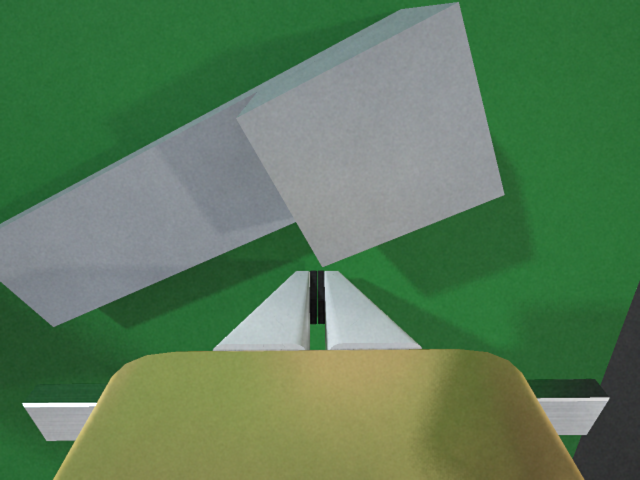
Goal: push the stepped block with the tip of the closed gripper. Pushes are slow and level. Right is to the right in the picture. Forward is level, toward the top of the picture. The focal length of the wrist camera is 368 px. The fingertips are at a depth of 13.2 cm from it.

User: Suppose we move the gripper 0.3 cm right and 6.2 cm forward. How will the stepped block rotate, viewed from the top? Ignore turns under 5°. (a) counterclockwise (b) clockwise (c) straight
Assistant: a

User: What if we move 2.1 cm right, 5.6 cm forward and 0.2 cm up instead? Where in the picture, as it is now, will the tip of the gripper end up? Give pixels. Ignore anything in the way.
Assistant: [391, 124]

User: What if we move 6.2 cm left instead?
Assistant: [141, 283]

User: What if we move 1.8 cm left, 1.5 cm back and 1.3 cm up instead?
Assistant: [265, 338]
